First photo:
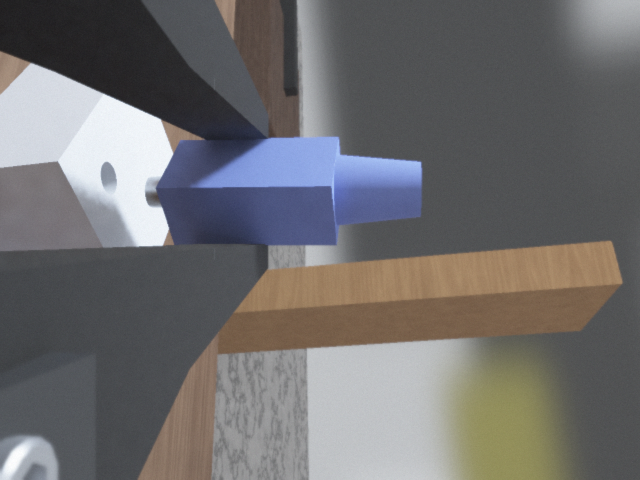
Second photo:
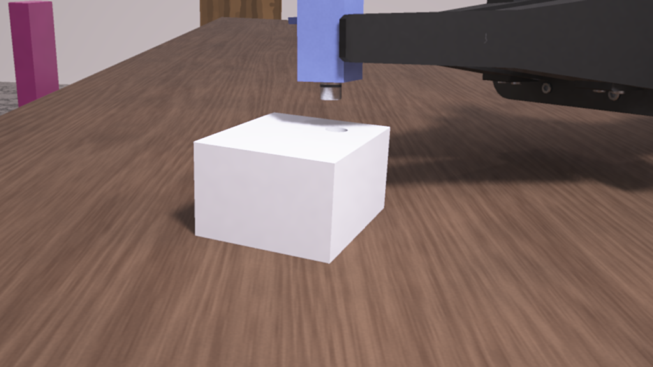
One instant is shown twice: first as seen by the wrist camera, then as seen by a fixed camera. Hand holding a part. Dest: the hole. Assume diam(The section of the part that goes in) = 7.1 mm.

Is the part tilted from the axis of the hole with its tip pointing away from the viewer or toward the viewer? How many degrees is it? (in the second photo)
toward, 4°

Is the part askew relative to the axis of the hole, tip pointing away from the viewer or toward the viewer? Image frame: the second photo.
toward

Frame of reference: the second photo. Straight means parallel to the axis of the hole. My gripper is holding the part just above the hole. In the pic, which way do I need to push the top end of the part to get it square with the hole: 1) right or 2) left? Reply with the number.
1

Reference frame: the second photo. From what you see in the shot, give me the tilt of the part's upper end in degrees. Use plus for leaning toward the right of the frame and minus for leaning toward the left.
-2°

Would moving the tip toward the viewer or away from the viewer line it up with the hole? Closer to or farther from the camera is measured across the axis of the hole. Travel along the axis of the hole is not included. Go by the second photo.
toward

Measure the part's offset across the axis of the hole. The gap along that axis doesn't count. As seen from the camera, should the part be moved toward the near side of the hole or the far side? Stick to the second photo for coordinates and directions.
near

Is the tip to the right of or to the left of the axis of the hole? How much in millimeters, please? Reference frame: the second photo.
left, 2.4 mm

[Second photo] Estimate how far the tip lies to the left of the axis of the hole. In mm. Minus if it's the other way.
+2.4
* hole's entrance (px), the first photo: [108, 178]
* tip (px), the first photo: [151, 192]
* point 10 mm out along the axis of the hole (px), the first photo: [151, 173]
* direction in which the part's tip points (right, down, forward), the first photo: [-0.99, 0.00, 0.13]
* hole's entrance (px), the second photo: [336, 129]
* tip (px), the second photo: [330, 99]
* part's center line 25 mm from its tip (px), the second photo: [331, 20]
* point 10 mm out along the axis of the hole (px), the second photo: [338, 99]
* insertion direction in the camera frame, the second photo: [-0.05, 0.95, 0.30]
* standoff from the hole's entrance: 9.4 mm
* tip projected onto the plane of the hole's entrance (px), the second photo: [329, 127]
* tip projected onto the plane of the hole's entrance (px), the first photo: [111, 196]
